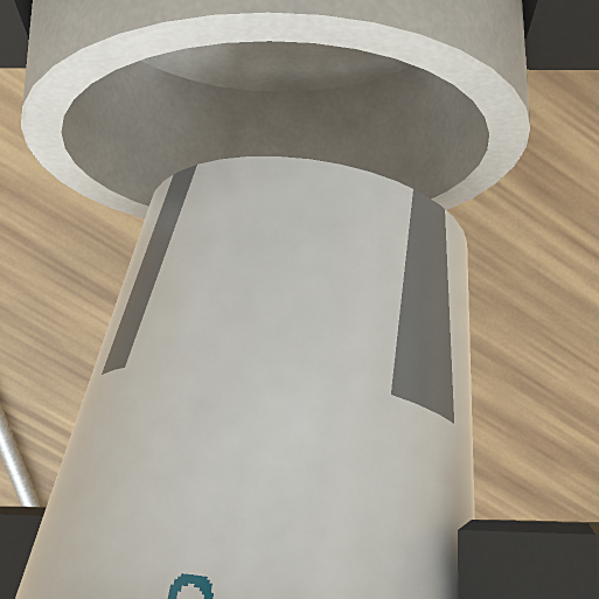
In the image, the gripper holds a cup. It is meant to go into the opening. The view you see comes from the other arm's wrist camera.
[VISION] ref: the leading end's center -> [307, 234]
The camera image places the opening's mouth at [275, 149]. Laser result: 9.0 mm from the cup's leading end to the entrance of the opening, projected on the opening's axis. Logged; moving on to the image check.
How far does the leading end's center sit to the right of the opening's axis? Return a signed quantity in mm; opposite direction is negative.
4
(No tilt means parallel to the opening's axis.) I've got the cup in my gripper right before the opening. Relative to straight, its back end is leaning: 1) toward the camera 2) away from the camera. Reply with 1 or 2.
1
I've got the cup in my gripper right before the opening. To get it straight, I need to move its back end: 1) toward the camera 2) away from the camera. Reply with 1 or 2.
2
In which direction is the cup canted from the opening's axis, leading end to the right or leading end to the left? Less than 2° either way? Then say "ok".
right
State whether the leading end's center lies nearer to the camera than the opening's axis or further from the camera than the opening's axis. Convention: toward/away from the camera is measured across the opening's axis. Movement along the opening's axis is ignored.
further
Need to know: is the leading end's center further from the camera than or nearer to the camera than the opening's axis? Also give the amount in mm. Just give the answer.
further, 5 mm
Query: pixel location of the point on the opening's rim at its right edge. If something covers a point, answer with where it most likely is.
[486, 151]
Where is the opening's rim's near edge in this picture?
[273, 41]
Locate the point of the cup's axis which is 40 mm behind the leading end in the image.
[256, 564]
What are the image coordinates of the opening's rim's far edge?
[277, 226]
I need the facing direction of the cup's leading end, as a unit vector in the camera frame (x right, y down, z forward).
[0.14, -0.91, 0.39]
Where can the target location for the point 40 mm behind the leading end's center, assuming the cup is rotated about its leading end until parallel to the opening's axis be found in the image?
[305, 571]
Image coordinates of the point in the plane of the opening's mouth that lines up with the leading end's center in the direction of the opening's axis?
[307, 166]
